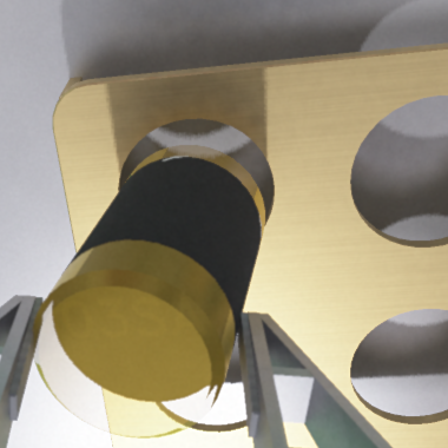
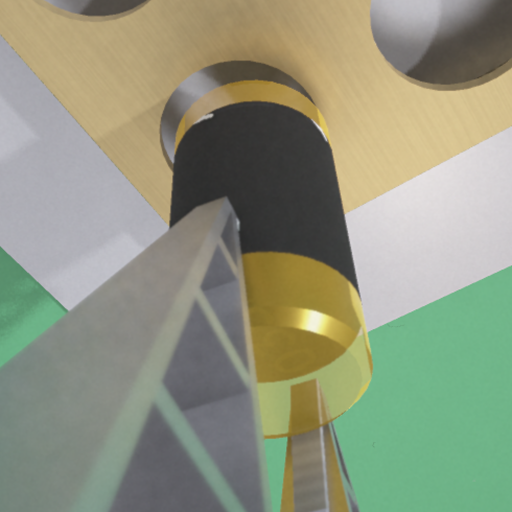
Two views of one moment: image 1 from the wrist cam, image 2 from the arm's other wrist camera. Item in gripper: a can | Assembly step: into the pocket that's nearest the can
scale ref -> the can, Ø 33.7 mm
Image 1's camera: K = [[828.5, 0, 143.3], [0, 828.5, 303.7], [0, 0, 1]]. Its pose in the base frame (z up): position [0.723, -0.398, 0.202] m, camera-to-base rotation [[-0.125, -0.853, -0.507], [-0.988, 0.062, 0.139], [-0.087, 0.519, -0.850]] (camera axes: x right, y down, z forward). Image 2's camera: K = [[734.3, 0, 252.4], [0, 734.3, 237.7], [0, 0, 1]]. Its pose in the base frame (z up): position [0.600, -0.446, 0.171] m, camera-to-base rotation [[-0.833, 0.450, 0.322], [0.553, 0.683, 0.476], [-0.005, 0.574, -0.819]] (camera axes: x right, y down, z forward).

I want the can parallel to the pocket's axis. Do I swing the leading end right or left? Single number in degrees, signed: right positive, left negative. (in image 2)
3

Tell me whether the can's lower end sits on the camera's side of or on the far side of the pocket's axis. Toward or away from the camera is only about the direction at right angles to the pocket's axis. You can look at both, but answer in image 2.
camera's side

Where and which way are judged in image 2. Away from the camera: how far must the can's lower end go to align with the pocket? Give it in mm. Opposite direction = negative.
1

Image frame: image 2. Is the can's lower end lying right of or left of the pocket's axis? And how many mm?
3 mm right

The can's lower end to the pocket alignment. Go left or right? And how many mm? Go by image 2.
3 mm left

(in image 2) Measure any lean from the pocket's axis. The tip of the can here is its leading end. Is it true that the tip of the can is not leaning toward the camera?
No

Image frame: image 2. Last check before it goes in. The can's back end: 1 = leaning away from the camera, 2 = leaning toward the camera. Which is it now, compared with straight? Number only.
1
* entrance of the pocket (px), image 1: [195, 194]
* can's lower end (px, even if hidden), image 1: [193, 211]
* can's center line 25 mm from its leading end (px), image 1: [171, 259]
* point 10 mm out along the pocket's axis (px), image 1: [194, 212]
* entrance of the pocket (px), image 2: [240, 138]
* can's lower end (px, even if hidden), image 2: [252, 142]
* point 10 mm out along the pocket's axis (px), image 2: [239, 159]
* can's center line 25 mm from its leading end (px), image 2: [256, 217]
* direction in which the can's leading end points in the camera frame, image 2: [-0.04, -0.68, 0.73]
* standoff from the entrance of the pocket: 4 mm
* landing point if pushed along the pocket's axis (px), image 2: [252, 134]
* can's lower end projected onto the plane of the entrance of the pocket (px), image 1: [194, 204]
